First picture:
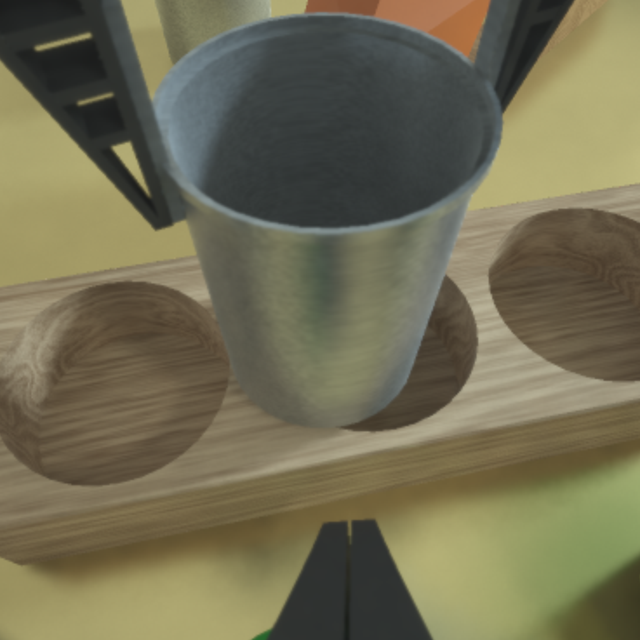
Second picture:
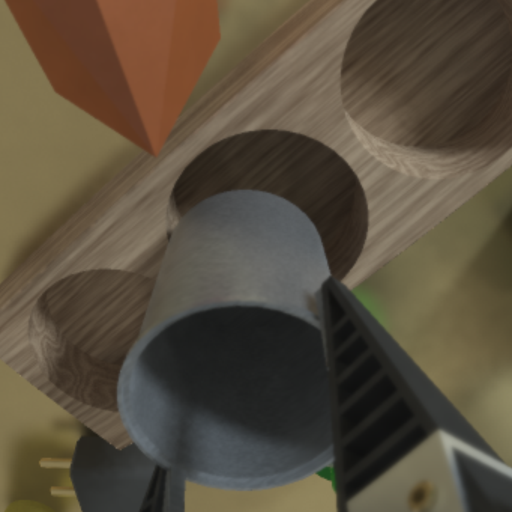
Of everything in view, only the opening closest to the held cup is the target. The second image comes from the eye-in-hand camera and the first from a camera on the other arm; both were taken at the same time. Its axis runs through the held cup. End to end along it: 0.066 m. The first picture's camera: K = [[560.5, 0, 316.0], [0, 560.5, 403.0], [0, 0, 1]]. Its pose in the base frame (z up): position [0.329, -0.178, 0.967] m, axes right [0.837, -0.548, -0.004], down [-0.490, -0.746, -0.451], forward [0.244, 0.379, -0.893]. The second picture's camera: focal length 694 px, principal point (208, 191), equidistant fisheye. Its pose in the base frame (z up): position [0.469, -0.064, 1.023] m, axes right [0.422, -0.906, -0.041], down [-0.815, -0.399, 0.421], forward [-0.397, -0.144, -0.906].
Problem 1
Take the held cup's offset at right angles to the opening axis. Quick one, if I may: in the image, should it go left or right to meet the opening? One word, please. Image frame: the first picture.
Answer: right
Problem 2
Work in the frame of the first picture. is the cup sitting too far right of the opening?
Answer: no
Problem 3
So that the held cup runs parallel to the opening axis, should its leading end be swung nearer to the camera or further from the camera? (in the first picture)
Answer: Further
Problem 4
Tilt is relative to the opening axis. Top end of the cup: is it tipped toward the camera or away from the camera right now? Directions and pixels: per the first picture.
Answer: away
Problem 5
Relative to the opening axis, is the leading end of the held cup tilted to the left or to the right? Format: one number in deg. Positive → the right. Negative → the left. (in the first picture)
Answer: 0
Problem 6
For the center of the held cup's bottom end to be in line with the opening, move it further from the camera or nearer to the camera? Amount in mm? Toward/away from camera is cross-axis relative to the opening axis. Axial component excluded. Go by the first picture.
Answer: Further, 7.5 mm
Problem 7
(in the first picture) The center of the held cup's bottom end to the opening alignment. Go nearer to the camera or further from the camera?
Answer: Further
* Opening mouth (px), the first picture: (364, 328)
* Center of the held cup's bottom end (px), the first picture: (321, 346)
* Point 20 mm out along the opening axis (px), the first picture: (370, 280)
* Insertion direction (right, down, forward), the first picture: [0.00, 0.45, 0.89]
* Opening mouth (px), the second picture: (267, 226)
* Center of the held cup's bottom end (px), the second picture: (245, 262)
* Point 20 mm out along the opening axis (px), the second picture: (270, 260)
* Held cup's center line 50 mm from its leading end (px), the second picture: (242, 363)
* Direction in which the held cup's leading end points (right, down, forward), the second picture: [0.06, -0.39, 0.92]
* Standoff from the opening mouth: 1.7 mm
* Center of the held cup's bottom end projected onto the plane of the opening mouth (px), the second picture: (245, 259)
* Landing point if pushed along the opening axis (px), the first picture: (321, 349)
